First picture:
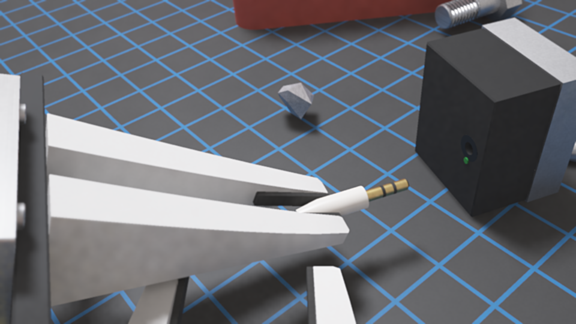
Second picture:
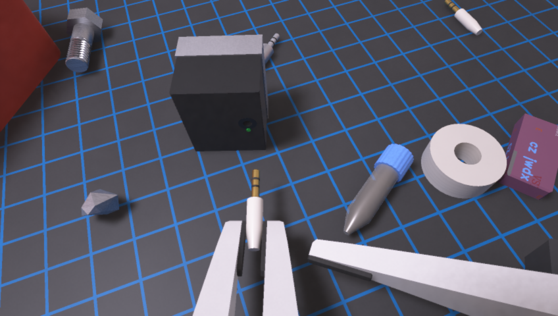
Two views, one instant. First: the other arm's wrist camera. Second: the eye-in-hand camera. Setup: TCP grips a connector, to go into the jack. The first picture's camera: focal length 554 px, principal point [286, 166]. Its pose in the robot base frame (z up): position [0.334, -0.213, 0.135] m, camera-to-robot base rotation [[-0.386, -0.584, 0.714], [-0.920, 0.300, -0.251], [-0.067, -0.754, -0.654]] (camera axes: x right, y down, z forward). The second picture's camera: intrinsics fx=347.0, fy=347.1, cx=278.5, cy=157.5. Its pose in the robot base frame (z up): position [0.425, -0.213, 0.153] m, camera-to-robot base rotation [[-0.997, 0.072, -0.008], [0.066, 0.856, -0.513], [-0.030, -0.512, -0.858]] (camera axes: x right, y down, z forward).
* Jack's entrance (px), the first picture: [469, 148]
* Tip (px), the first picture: [407, 183]
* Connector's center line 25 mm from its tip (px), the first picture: [328, 207]
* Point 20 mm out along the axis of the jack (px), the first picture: [410, 165]
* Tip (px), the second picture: [255, 170]
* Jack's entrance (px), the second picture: [247, 123]
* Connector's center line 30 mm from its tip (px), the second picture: [254, 238]
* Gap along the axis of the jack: 23.4 mm
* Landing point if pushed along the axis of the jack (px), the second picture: [257, 126]
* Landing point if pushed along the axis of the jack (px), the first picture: [475, 162]
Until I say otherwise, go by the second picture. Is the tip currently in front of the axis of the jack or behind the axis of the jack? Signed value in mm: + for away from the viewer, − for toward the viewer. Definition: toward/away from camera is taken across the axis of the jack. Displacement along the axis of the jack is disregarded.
2.0
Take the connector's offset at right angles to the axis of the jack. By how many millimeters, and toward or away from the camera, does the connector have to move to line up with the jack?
2.0 mm toward the camera.
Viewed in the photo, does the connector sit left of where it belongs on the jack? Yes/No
No
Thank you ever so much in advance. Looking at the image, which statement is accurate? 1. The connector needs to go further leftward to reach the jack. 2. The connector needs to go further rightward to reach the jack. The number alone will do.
1
